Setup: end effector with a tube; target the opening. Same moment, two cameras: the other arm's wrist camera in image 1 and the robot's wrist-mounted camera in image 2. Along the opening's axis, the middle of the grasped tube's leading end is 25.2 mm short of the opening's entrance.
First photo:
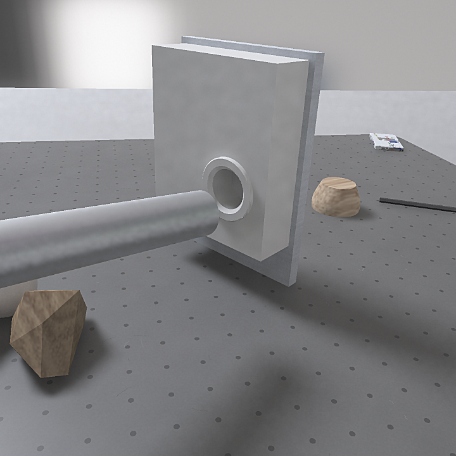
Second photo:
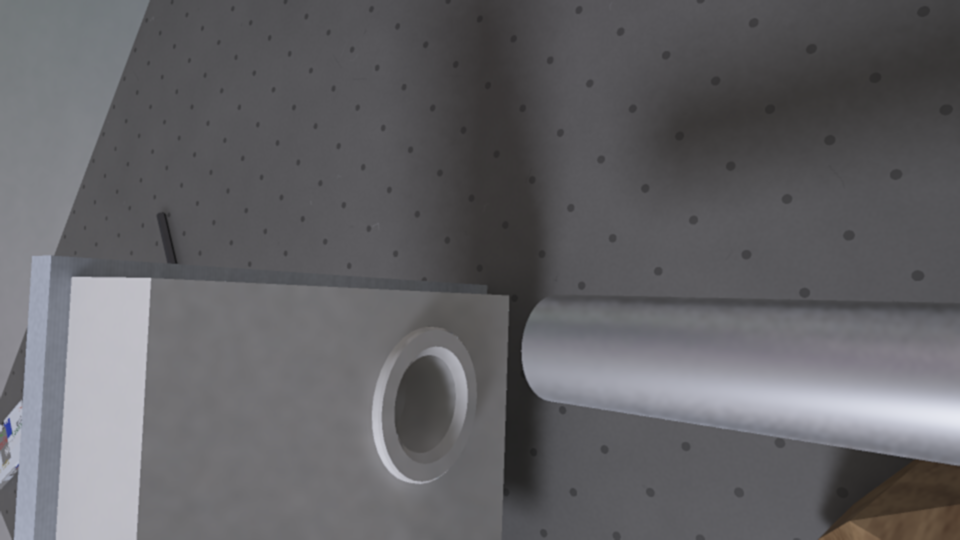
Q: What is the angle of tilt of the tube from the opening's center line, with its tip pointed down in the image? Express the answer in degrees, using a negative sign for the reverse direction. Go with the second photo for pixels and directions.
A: -1
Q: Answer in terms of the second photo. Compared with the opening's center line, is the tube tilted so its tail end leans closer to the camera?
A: yes
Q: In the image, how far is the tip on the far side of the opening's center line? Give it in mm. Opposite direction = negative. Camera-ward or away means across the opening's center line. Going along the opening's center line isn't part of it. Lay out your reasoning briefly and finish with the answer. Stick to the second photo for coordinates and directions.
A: The second photo: tip at (556, 347), opening at (433, 404)
The first photo: tip at (202, 213), opening at (224, 190)
Let g be the gap along the axis, d the offset away from the second photo's camera, and s the offset downward in the second photo
s ≈ -11.6 mm
In the second photo it looks 17.6 mm out along the axis: 0.79 g + 0.62 d + 0.04 s = 17.6
In the first photo it looks 4.9 mm across the axis (down is positive): 0.78 d - 0.62 s = 4.9
Solving: g = 25.2 mm, d = -2.9 mm
Answer: -2.9
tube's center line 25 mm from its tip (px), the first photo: (148, 224)
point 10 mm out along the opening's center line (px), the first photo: (208, 196)
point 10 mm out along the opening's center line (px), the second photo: (479, 411)
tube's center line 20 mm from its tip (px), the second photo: (673, 357)
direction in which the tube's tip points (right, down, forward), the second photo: [-0.72, 0.01, 0.69]
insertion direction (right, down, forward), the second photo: [-0.82, 0.00, 0.58]
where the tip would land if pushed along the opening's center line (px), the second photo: (431, 338)
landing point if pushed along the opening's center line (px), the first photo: (246, 195)
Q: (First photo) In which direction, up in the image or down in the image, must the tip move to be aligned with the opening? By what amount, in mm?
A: 5.1 mm up
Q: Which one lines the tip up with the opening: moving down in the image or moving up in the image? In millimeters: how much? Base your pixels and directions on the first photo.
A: 5.1 mm up
